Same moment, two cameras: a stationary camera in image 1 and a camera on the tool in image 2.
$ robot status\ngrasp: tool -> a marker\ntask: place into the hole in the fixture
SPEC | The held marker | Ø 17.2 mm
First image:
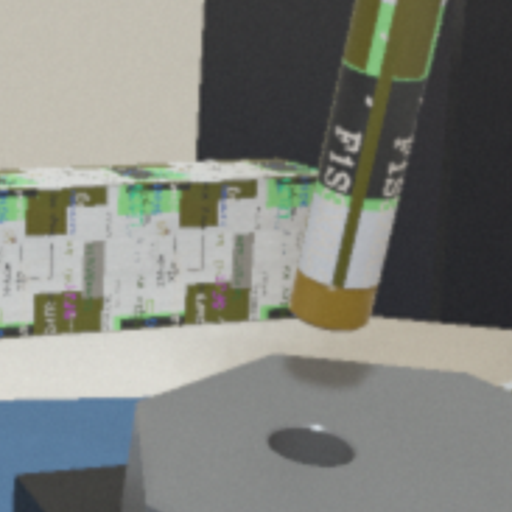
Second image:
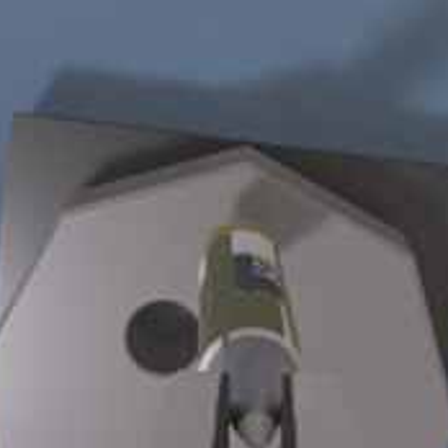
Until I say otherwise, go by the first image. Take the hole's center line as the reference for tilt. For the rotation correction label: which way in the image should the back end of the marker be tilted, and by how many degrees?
Left, 2°
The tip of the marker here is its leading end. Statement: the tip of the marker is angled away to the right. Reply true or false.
false
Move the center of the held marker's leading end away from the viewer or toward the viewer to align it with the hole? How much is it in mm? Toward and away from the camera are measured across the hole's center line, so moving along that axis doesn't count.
toward, 28.9 mm
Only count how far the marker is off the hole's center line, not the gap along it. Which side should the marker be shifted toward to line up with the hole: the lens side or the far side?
the lens side
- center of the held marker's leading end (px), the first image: [327, 316]
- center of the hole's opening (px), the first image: [311, 444]
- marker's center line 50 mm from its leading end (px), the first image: [379, 92]
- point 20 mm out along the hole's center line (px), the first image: [328, 356]
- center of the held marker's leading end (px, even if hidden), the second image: [239, 258]
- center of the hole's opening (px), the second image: [163, 338]
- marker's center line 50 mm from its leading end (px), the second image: [246, 328]
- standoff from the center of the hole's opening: 16.5 mm
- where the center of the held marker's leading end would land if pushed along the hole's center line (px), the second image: [240, 241]
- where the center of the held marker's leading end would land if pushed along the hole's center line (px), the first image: [314, 386]
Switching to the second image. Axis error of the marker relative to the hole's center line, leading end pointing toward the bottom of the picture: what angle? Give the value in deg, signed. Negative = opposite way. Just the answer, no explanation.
-1
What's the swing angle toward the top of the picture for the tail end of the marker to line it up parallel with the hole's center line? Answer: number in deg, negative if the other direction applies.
1
